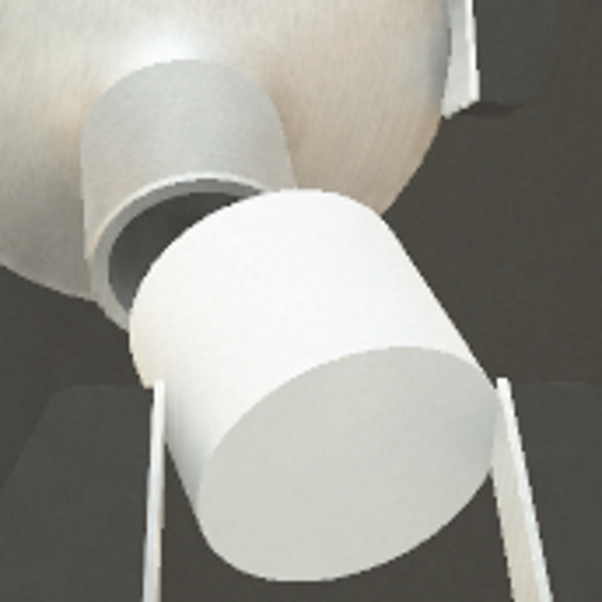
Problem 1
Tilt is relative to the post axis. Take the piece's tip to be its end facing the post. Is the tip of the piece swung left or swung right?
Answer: It's swung left.

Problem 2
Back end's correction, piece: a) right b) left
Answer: b

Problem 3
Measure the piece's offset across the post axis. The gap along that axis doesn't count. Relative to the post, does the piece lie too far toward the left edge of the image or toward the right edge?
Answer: It lies too far toward the right edge.

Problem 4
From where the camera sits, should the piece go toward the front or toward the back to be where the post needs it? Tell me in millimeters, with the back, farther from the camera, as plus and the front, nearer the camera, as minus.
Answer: -1.1 mm

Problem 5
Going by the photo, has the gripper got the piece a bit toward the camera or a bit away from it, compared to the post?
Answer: A bit away from the camera, 1.1 mm.
